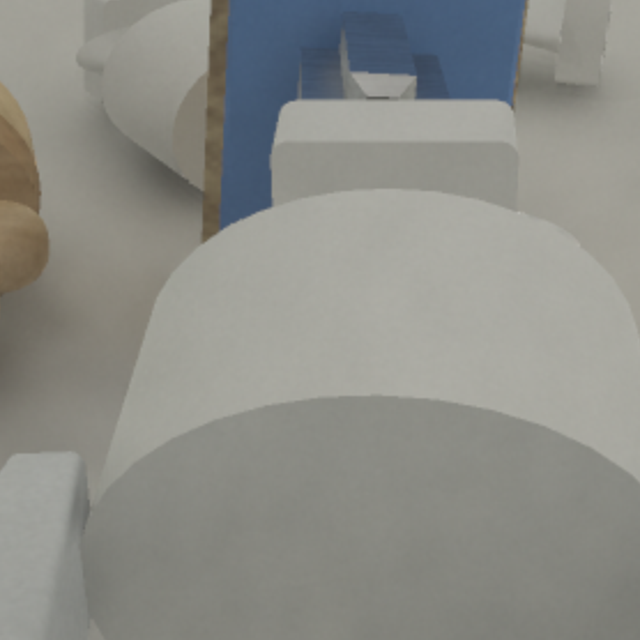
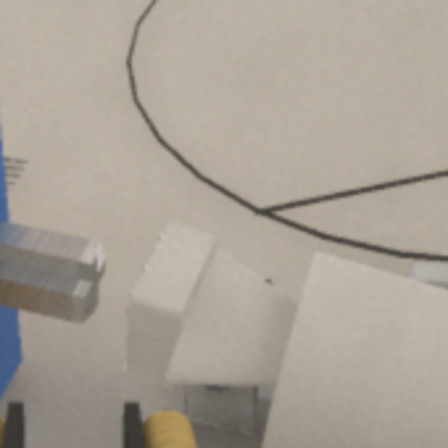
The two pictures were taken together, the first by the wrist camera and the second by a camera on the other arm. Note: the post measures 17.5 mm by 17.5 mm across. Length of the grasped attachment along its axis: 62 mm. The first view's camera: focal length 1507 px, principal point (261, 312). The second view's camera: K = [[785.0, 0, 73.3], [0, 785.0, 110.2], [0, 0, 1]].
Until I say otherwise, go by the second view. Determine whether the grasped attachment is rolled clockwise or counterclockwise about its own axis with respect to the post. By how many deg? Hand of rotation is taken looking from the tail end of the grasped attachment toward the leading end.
5° counterclockwise
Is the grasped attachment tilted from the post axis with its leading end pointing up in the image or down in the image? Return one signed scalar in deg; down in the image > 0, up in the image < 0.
-6
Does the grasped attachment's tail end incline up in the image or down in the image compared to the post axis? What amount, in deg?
6° down
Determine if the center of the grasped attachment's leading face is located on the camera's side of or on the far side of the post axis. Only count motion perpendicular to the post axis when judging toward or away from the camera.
far side
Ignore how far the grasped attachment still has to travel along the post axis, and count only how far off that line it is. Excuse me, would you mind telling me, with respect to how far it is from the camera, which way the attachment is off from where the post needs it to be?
Too far from the camera
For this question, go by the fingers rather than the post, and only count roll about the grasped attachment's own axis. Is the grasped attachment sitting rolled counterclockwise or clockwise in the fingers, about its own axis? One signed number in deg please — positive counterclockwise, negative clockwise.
0
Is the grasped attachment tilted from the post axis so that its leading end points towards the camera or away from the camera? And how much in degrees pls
0°
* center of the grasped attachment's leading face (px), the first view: (395, 204)
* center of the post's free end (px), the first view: (377, 154)
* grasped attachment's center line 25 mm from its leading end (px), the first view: (390, 325)
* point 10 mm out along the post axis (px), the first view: (382, 187)
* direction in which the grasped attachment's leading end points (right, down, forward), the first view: [0.10, -0.51, 0.86]
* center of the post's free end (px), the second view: (95, 283)
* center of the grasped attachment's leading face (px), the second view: (147, 296)
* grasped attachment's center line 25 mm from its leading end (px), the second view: (264, 335)
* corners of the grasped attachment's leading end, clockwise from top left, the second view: (170, 218), (163, 295), (124, 375), (128, 296)
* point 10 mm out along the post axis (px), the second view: (140, 293)
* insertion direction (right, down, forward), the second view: [-0.93, -0.14, 0.33]
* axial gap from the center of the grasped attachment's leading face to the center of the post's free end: 11 mm
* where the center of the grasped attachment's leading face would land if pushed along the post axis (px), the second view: (97, 284)
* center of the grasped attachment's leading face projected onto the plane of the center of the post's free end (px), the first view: (389, 166)
